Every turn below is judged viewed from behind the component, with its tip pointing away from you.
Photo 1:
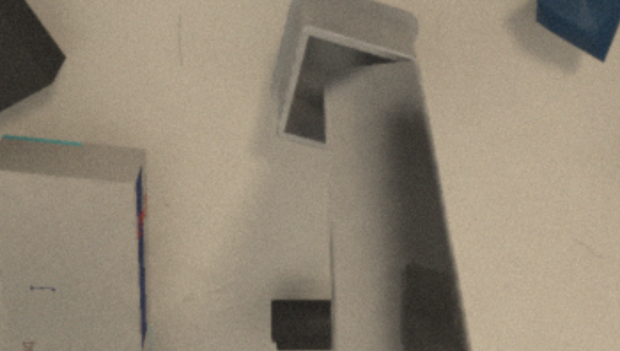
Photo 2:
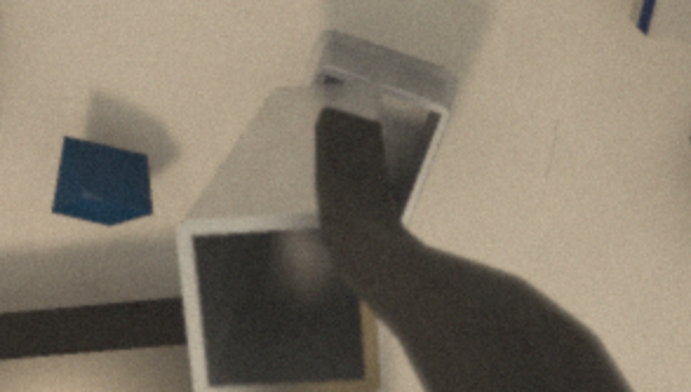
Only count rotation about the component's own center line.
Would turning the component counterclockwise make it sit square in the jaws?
No
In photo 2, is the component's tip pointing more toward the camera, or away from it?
Away
